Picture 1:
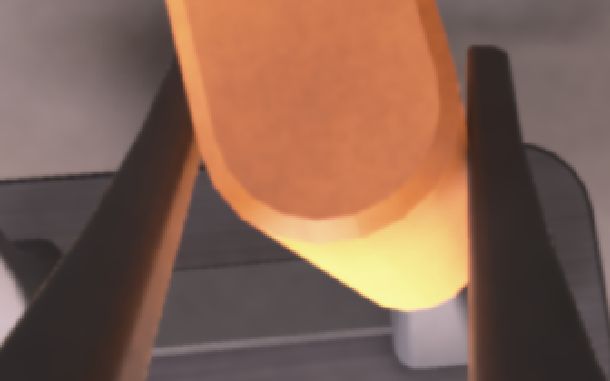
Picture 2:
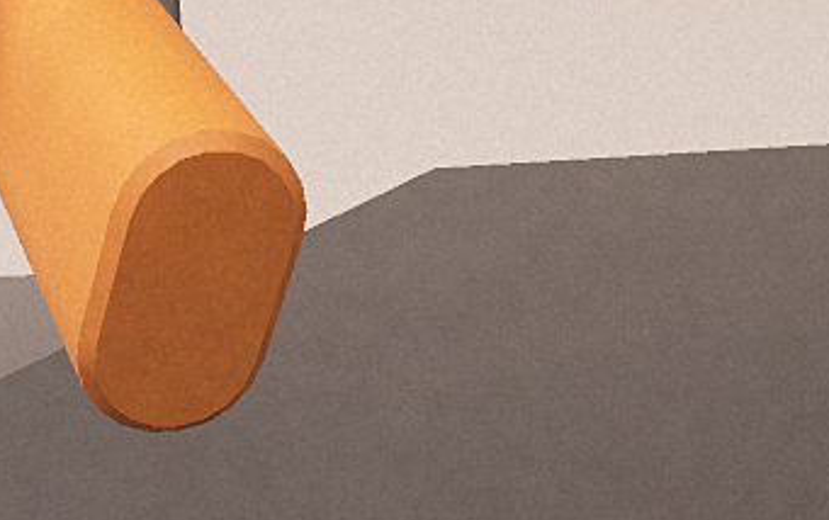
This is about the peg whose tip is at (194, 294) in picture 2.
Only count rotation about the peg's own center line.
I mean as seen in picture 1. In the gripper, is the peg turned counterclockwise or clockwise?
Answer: counterclockwise
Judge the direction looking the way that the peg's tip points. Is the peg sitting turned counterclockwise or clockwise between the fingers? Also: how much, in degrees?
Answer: counterclockwise, 18°
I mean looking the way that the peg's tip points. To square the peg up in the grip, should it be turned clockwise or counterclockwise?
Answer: clockwise
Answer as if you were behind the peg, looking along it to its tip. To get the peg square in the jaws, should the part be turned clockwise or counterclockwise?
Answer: clockwise
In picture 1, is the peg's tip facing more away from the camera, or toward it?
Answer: away
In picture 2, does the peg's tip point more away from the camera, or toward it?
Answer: toward
